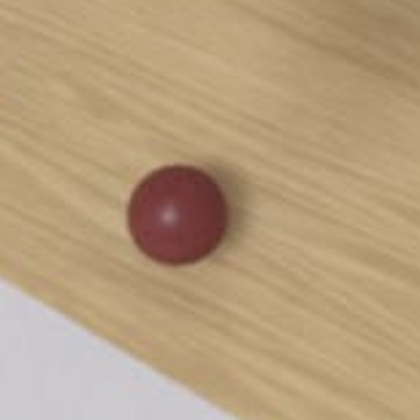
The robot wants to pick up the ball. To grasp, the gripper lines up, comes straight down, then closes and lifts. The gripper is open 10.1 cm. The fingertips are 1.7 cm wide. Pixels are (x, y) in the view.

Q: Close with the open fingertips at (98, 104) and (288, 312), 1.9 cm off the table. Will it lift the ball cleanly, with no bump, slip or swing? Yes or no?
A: Yes
